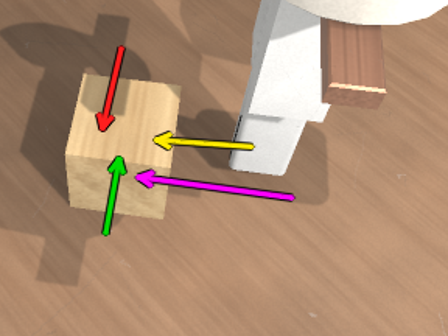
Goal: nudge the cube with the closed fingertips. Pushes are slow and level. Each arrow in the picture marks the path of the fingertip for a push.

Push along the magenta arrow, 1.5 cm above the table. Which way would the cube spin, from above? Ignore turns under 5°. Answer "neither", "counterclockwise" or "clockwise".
clockwise
